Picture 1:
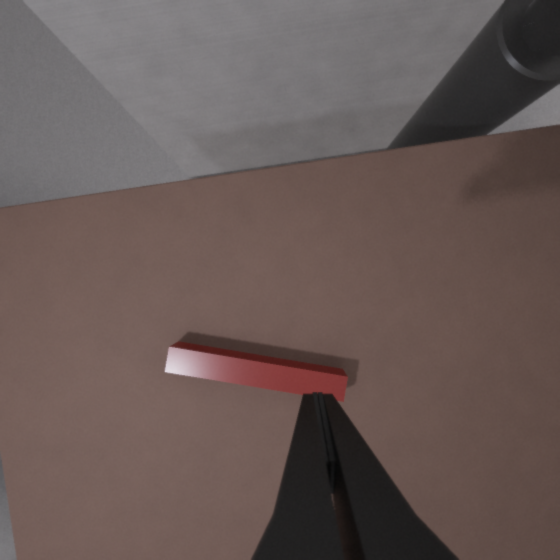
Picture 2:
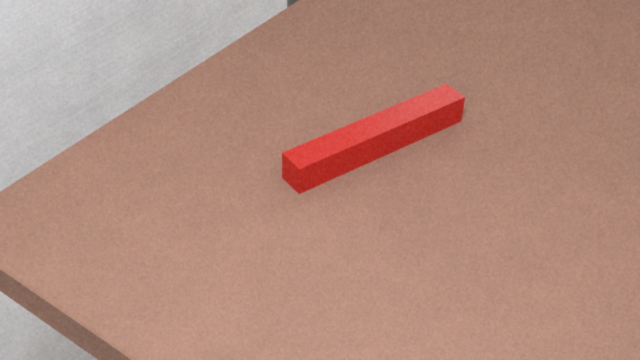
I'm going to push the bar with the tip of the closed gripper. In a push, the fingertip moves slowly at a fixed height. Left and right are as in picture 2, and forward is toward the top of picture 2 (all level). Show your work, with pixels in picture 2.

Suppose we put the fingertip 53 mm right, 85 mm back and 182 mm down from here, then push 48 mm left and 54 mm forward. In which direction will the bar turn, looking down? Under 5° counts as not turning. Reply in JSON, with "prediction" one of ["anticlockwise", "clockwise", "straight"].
Center of mass: (376, 136)
Path: (441, 157) to (372, 112)
Looking along the push, its line passes 15 mm right of the center of mass.
Pushing on the right turns it counterclockwise.
Answer: {"prediction": "anticlockwise"}
